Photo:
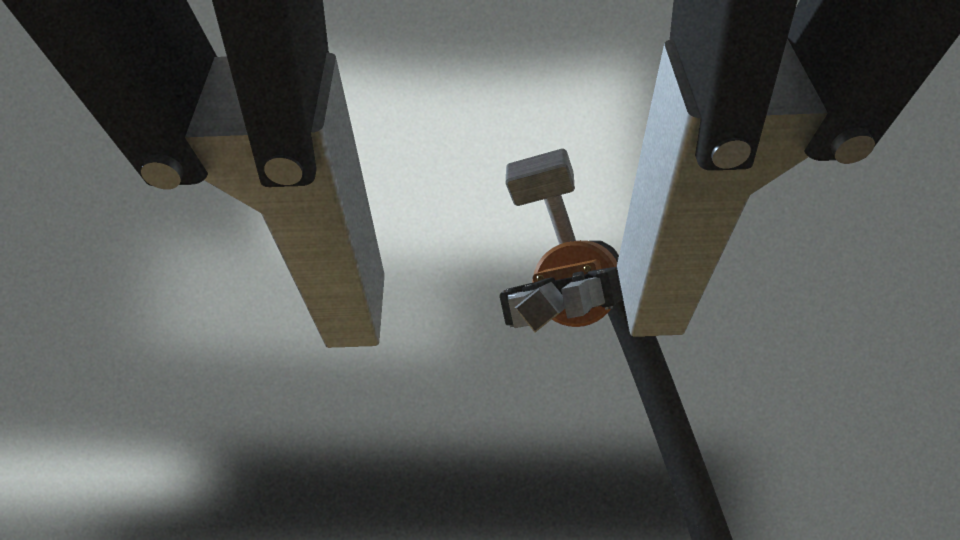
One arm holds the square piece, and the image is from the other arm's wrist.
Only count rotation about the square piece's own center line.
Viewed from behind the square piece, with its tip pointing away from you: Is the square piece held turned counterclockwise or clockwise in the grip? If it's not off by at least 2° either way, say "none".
Clockwise
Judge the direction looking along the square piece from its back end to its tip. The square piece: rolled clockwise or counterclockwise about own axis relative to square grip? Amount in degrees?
Clockwise, 28°
